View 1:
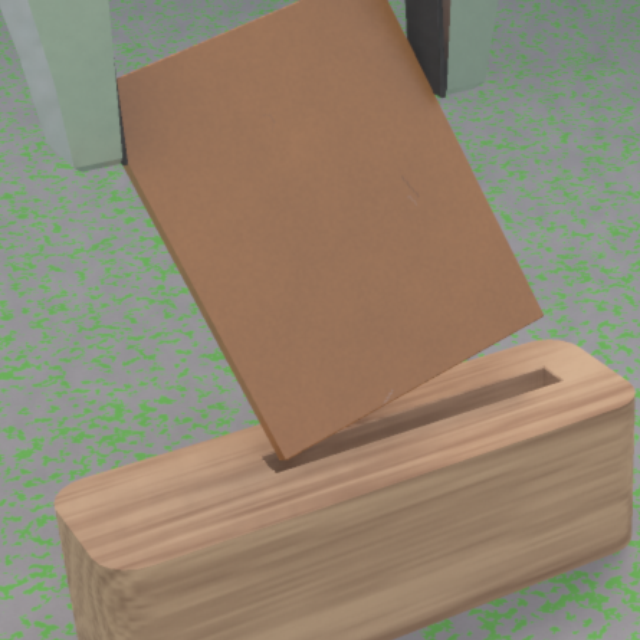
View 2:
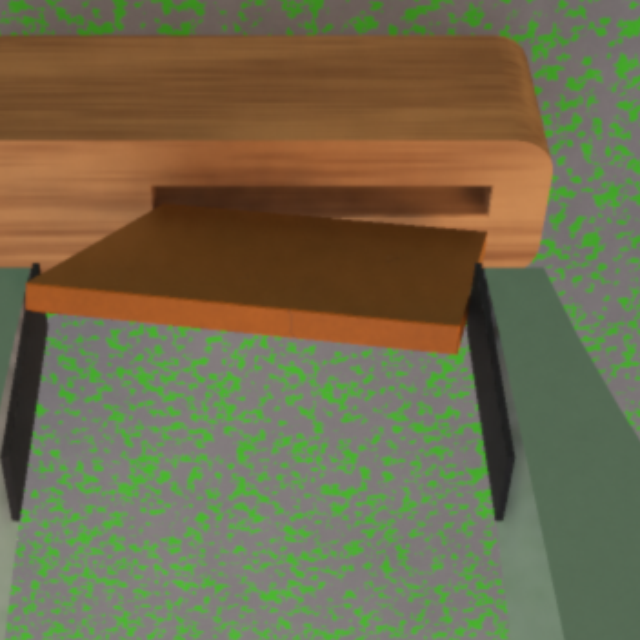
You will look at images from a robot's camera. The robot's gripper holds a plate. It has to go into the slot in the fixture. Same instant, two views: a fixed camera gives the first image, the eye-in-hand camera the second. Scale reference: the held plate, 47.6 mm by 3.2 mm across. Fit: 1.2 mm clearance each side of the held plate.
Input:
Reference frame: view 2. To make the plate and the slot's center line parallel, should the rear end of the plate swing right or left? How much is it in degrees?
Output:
9° right
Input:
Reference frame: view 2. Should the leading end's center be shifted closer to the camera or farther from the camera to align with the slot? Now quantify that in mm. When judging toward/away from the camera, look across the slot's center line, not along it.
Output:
0.3 mm closer
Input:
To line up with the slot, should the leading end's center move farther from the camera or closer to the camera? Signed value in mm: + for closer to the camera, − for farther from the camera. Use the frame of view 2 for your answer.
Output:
0.3
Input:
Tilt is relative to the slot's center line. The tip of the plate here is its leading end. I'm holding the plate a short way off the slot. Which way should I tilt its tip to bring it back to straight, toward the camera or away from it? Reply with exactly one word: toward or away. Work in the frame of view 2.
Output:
toward
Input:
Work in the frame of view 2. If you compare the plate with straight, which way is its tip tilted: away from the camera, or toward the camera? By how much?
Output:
Away from the camera, 31 degrees
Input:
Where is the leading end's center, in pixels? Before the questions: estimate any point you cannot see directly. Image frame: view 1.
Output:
(416, 386)
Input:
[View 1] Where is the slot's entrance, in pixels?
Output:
(417, 416)
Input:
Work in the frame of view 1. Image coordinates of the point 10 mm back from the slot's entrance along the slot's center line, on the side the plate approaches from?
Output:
(414, 359)
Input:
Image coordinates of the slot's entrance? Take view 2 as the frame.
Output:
(321, 201)
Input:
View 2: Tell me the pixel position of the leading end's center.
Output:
(321, 227)
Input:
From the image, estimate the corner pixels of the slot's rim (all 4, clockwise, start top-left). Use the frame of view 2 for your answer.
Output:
(151, 187), (491, 187), (487, 216), (153, 216)
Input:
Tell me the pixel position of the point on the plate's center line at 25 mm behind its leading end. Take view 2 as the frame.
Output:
(291, 259)
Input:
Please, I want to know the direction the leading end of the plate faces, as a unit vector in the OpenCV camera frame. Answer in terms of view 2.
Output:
[0.20, -0.23, 0.95]
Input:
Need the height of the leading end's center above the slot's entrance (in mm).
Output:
5.6
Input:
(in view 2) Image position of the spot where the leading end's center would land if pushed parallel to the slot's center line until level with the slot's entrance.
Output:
(320, 203)
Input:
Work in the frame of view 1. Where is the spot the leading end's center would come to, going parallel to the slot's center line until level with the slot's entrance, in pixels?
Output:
(418, 417)
